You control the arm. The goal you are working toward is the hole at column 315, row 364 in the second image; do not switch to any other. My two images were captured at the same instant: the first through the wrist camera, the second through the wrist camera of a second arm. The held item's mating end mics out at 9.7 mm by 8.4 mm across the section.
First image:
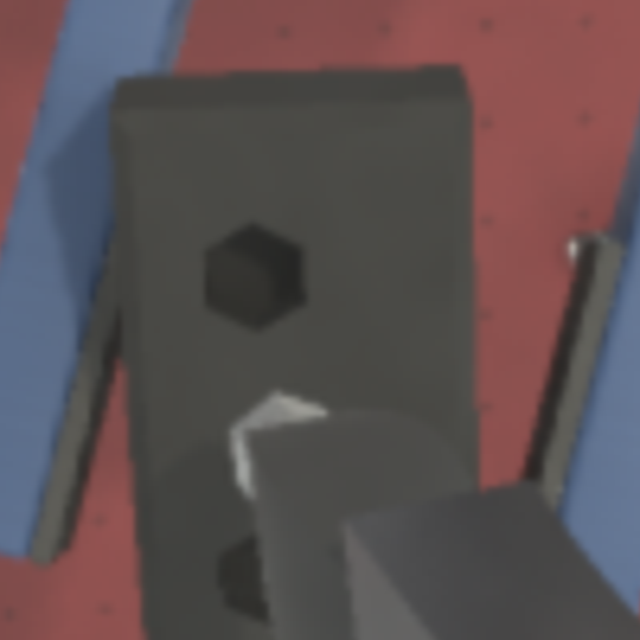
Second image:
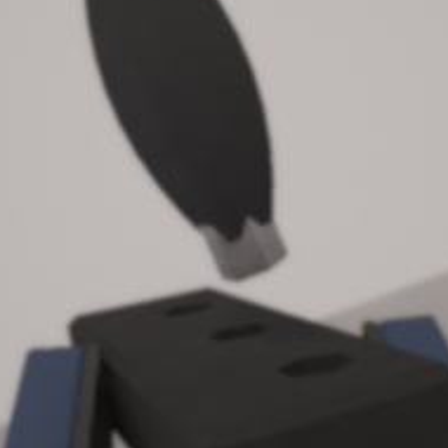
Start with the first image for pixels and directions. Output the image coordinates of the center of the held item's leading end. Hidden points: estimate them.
[280, 443]
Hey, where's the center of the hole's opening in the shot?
[254, 277]
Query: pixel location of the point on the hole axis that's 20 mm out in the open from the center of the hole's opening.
[252, 350]
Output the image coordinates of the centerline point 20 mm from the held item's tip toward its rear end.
[342, 526]
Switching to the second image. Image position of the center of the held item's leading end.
[255, 268]
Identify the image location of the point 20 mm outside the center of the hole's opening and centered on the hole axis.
[290, 211]
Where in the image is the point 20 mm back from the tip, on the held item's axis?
[197, 132]
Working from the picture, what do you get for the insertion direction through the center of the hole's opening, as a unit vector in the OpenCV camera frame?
[0.17, 0.99, 0.01]
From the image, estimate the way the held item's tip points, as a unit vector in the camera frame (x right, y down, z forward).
[0.39, 0.92, 0.10]
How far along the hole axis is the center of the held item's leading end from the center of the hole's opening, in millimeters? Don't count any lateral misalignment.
12 mm
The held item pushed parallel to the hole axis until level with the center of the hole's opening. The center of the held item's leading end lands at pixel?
[270, 354]
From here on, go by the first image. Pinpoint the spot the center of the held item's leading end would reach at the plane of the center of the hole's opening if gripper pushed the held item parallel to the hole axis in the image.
[280, 395]
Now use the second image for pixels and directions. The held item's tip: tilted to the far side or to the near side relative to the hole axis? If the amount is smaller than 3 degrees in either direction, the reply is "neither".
Far side
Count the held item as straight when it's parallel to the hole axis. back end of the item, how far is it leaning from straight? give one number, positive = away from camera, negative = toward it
-6°
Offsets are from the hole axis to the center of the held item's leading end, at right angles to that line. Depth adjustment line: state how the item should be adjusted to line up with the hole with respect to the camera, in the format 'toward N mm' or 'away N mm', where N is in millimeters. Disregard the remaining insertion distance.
toward 10 mm
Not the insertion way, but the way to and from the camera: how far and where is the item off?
10 mm too far from the camera
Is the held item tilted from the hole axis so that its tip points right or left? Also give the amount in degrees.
13 degrees right
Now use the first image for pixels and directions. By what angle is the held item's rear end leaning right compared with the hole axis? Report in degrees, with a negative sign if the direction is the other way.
14
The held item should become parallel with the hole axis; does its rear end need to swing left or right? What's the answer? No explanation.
Left
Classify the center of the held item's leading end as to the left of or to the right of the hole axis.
Right
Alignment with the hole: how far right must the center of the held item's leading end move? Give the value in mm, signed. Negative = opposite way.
-2
